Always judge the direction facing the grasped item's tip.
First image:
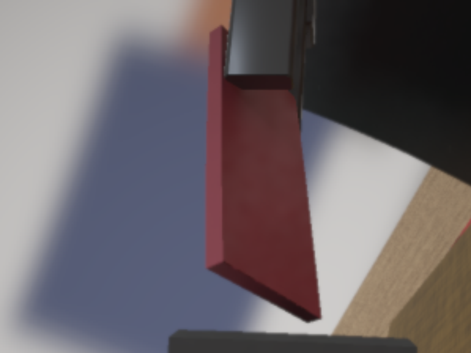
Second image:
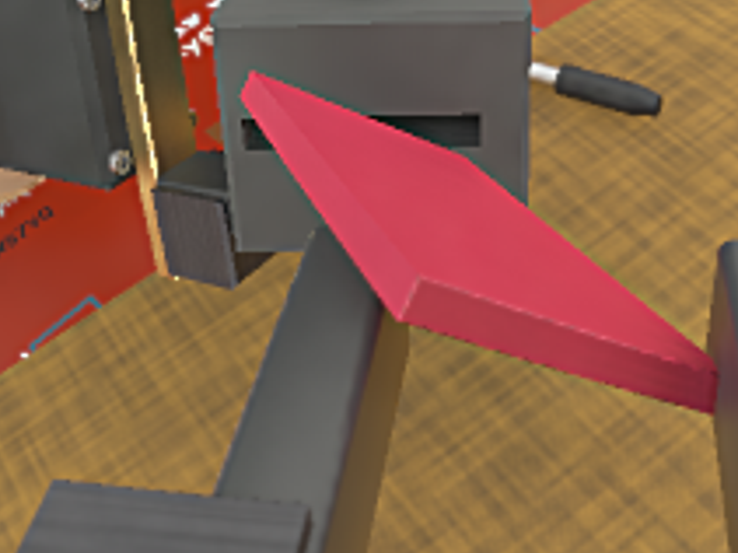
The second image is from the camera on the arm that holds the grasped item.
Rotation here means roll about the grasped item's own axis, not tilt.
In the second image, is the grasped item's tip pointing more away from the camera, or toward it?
away
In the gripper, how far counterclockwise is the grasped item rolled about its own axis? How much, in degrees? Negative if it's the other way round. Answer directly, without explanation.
+27
